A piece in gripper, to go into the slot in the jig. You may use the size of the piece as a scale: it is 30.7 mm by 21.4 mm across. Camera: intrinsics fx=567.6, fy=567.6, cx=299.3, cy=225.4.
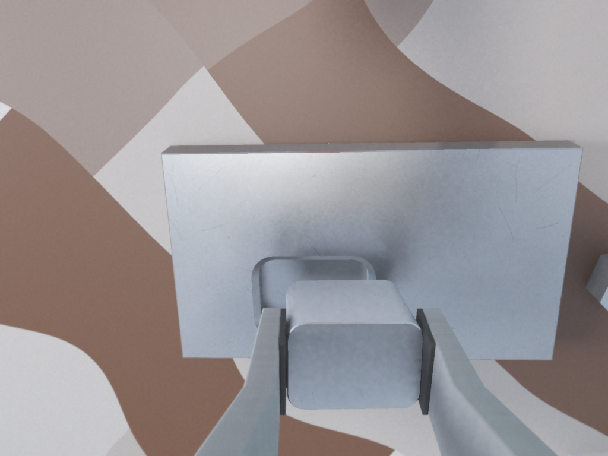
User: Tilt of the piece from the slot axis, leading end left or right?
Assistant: left
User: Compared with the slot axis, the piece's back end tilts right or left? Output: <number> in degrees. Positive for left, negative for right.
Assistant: -4.4
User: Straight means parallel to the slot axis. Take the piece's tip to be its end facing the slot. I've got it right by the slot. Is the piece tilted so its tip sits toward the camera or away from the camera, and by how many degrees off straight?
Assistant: Tip away from the camera, 6.4°
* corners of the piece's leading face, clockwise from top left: (286, 280), (399, 279), (395, 352), (286, 353)
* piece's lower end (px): (342, 316)
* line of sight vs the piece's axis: 23.1 deg
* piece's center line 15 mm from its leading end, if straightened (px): (343, 346)
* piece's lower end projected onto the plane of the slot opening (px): (341, 298)
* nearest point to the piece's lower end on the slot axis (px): (312, 316)
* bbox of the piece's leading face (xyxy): [286, 279, 399, 353]
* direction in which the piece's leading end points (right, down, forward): [-0.03, -0.23, 0.97]
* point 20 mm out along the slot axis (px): (311, 333)
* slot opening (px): (313, 298)
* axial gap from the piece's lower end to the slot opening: 11.1 mm
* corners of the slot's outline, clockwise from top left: (257, 262), (369, 262), (367, 332), (261, 332)
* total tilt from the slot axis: 7.7 deg
